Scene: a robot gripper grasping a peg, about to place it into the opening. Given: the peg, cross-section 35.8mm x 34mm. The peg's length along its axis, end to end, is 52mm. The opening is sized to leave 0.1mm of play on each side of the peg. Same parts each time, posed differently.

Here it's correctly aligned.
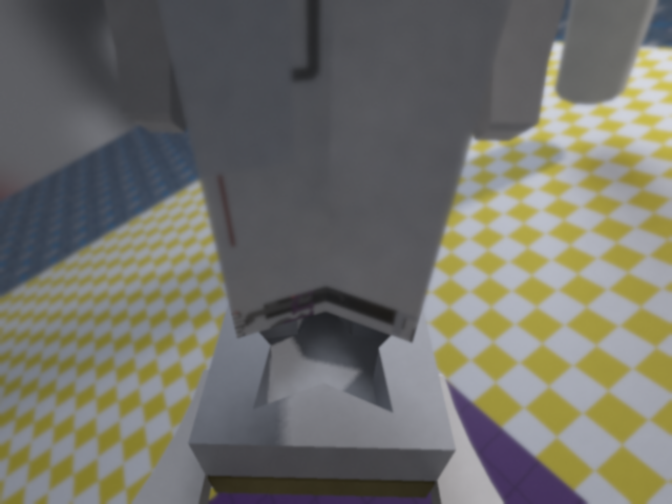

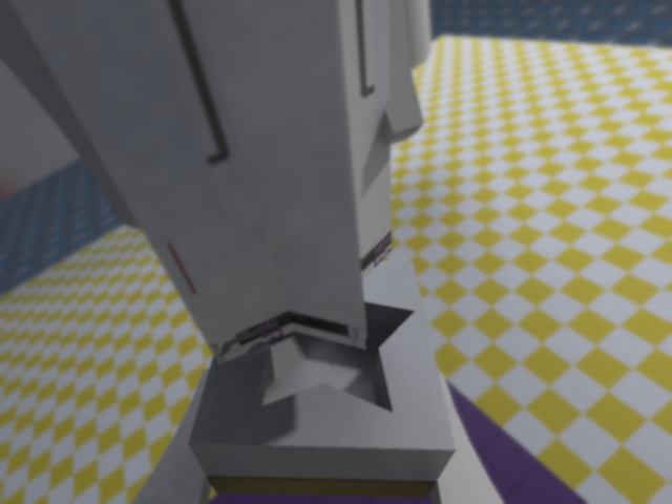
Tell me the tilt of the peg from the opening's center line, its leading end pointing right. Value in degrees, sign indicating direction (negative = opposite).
8
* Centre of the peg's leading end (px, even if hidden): (297, 288)
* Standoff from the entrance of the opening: 9.0 mm

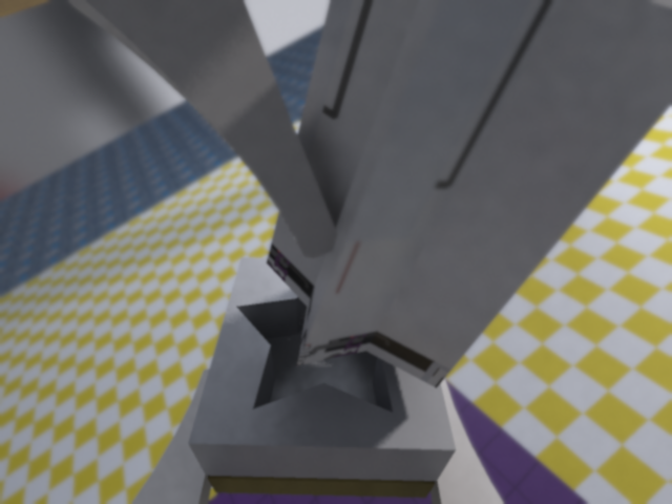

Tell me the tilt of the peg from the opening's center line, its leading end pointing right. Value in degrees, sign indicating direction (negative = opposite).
-15
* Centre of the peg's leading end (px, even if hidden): (358, 308)
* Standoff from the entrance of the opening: 5.6 mm

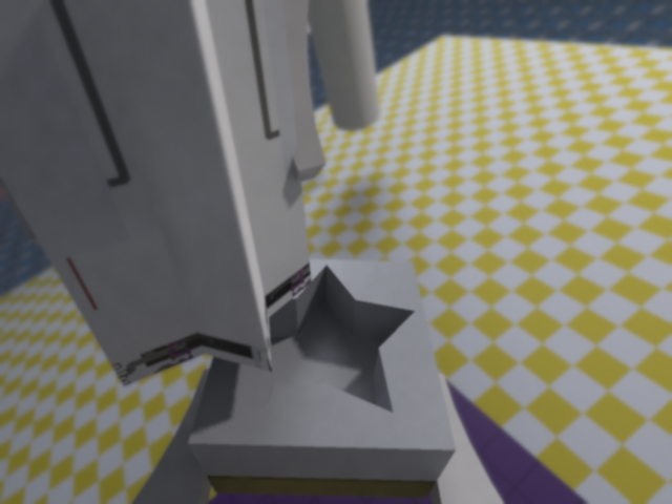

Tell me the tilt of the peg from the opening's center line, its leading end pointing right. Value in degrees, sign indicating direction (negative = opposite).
3
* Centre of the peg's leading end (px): (217, 315)
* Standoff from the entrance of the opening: 3.3 mm

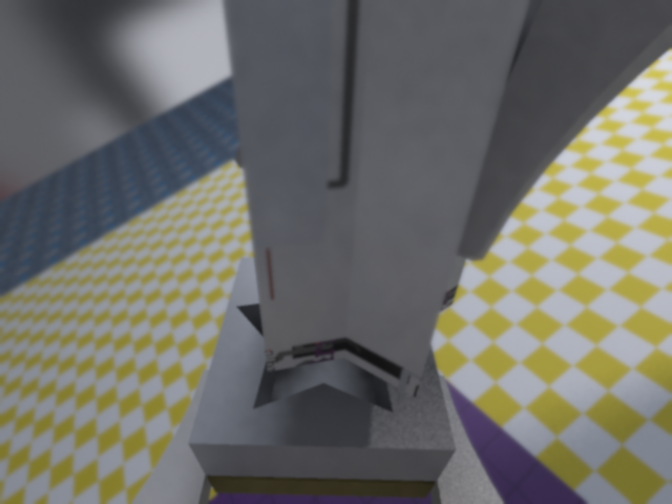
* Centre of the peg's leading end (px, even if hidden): (352, 316)
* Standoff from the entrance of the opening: 4.6 mm

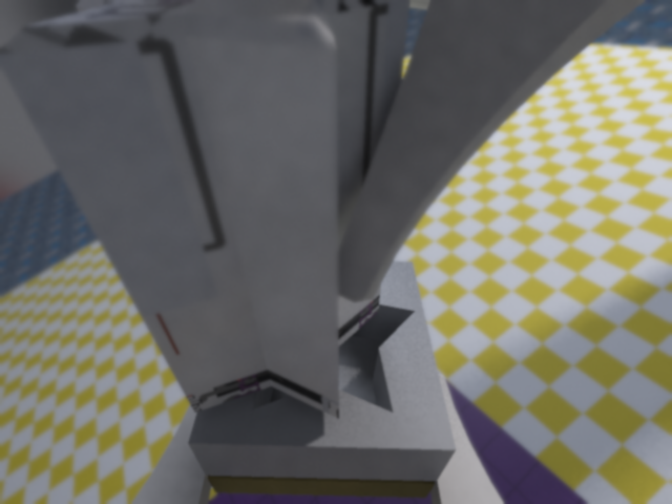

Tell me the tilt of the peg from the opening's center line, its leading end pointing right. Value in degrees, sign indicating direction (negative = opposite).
3
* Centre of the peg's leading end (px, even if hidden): (281, 337)
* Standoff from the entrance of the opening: 0.8 mm

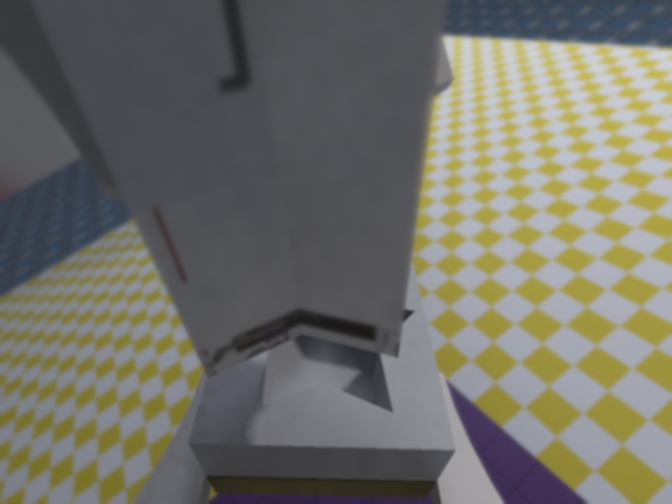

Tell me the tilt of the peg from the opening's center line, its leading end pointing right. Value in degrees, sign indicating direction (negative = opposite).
4
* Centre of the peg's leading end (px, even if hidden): (300, 283)
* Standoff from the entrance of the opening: 17.6 mm
